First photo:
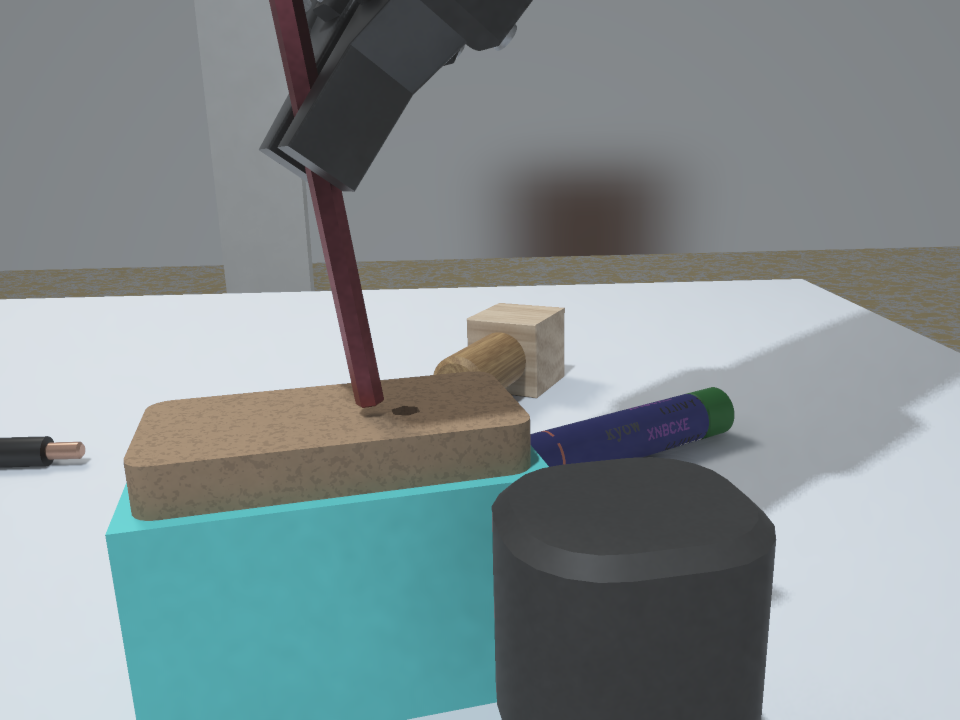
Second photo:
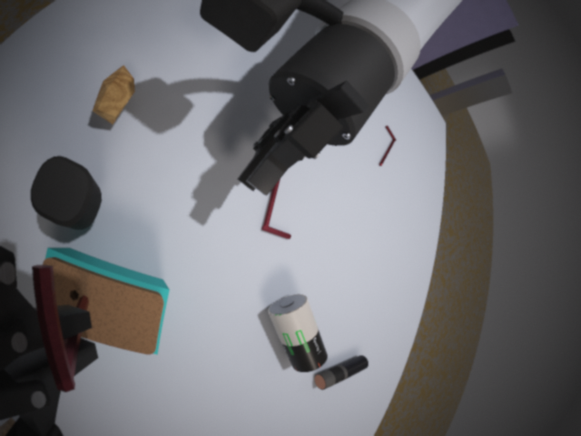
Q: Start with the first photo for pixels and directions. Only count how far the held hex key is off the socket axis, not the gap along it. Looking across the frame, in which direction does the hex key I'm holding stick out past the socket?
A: To the left.
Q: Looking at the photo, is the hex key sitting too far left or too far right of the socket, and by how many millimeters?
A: Too far left, 6.1 mm
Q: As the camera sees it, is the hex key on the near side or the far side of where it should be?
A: the near side
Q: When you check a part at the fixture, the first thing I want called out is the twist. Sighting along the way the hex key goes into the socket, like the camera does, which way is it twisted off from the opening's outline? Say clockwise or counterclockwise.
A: counterclockwise
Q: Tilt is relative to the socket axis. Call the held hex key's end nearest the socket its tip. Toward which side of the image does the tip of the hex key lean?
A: Right
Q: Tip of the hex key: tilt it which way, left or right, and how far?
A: 8° to the left
